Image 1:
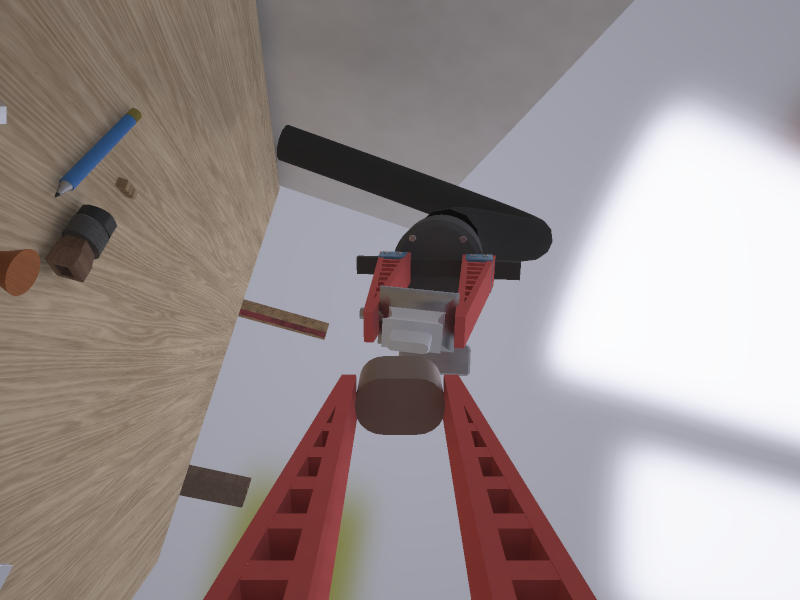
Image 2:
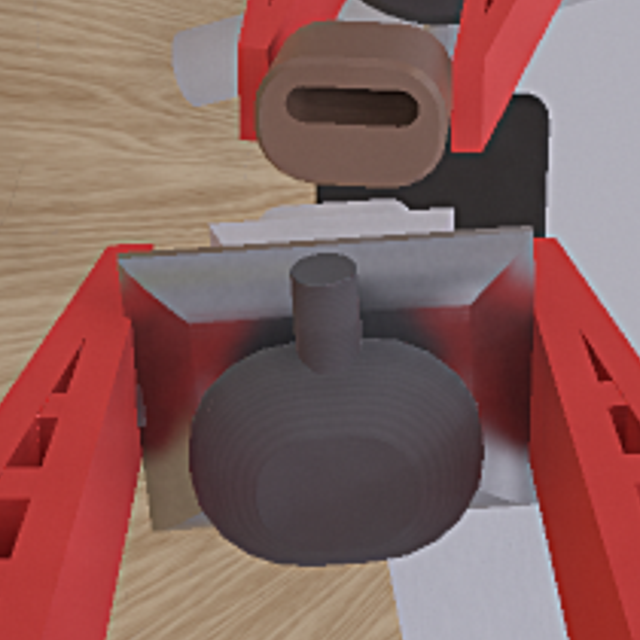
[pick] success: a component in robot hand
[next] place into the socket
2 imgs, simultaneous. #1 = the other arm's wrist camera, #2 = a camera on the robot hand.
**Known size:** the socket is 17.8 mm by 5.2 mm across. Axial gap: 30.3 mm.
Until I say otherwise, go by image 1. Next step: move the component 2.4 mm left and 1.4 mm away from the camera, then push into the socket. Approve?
No. Swing the component's back end 9 deg left, pivoting on its leading end. Turn it 3 deg clockwise, as seen from its back end. Then make that move, and push it straight in.
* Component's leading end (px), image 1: x=407, y=347
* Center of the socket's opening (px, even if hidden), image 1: x=401, y=388
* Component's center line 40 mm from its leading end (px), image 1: x=419, y=313
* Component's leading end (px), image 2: x=334, y=220
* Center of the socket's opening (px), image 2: x=351, y=106
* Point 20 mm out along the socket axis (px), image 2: x=328, y=169
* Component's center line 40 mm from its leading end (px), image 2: x=336, y=438
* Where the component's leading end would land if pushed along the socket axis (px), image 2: x=369, y=117
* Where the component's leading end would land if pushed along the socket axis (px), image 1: x=408, y=384
